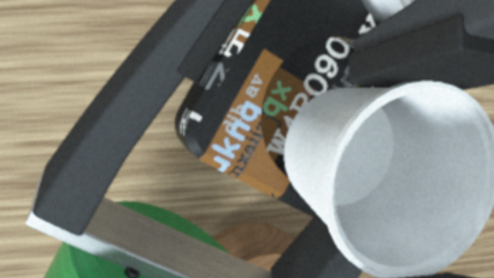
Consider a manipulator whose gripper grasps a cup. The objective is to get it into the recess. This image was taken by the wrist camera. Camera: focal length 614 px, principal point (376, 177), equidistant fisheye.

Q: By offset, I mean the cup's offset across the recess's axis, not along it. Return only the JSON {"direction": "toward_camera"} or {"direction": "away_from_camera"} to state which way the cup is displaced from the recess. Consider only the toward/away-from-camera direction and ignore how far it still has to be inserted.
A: {"direction": "away_from_camera"}

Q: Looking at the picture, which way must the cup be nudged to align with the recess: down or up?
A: Up

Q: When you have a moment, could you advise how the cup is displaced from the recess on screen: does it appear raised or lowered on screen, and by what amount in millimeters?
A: Lowered, 7 mm

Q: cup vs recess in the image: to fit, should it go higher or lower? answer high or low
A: high
